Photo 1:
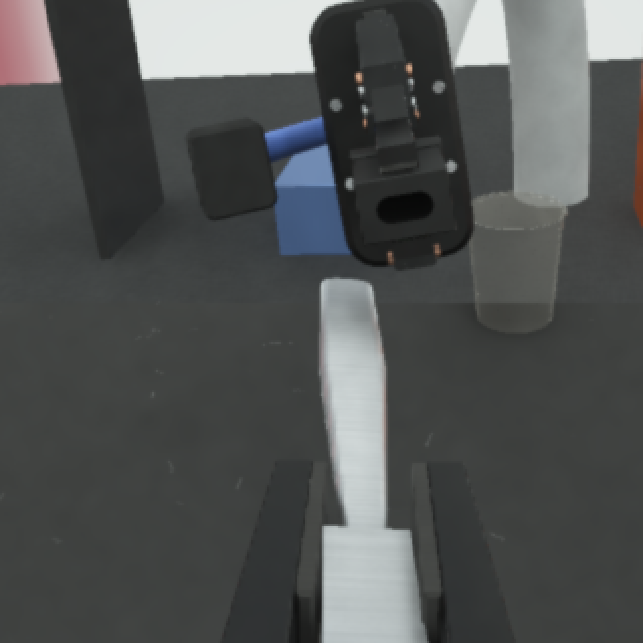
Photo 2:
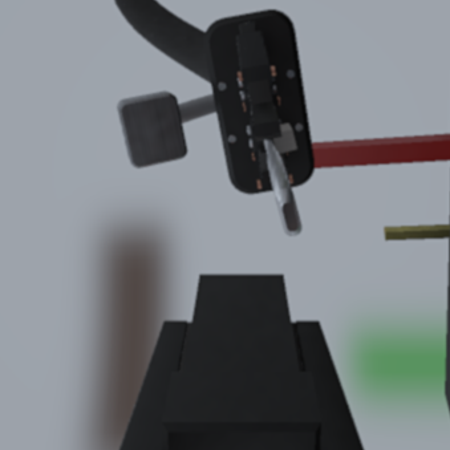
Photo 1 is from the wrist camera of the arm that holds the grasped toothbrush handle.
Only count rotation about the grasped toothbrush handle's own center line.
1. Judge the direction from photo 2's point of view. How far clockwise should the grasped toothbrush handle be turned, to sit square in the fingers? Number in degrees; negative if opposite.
5

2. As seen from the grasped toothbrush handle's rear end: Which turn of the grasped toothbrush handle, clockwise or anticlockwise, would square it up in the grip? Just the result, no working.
anticlockwise

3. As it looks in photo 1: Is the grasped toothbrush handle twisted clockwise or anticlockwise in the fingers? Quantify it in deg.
clockwise, 5°

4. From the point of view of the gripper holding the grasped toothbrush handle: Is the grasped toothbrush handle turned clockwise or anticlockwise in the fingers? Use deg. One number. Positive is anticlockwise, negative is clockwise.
-5
